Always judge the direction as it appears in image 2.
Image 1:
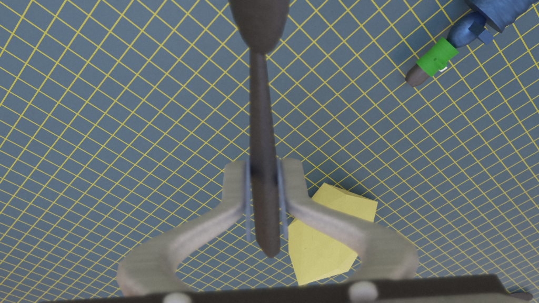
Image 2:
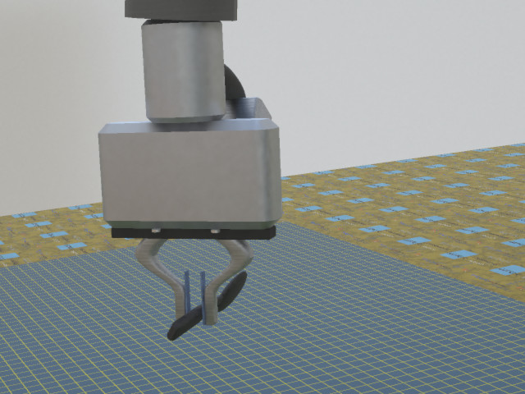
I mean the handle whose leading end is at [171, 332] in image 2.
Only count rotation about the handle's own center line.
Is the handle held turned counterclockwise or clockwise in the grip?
clockwise
